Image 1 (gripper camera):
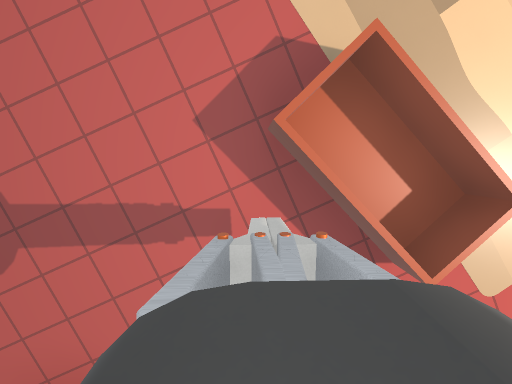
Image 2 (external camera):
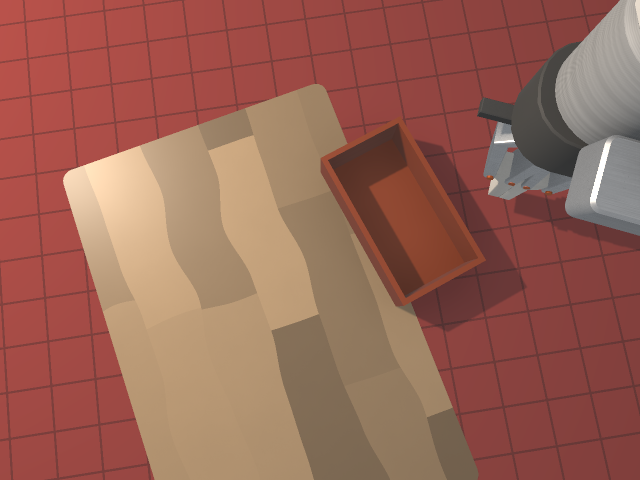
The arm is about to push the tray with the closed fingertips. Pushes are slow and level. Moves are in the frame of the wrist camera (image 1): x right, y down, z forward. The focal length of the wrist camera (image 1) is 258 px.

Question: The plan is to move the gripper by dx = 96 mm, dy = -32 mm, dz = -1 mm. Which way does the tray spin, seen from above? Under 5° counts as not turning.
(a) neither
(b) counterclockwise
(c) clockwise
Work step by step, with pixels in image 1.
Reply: The push goes from [265, 232] to [438, 175].
In image 1, it goes mostly right.
The center of mass is at [382, 162]. Projected to the push's height, it's at [391, 161].
The push's line passes below the center of mass.
Pushing right, below the center of mass, turns it counterclockwise.
Answer: b
